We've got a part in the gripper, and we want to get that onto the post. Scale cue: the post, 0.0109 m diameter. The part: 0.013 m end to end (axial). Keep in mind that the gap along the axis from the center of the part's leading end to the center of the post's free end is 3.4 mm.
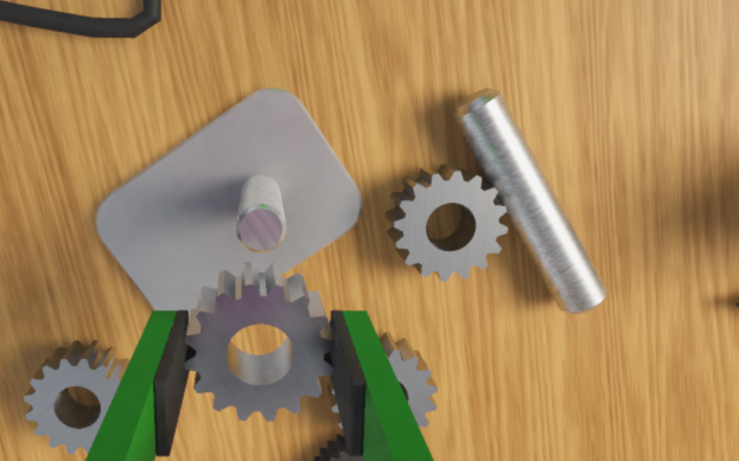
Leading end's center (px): [258, 327]
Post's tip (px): [261, 229]
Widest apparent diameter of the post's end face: 43 px
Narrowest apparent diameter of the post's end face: 41 px
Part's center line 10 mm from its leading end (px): [259, 348]
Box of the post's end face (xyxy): [239, 208, 282, 250]
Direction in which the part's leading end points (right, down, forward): [-0.03, -0.27, 0.96]
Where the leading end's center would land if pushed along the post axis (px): [258, 321]
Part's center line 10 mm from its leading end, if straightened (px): [258, 346]

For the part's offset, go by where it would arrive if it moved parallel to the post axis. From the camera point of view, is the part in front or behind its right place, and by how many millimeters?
Behind, 20.9 mm

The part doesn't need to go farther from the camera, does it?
No, it doesn't.

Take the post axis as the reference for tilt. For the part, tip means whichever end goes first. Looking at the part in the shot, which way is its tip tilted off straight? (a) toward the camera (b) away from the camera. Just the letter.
a

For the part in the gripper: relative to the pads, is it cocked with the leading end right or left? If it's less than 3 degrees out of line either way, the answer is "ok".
ok
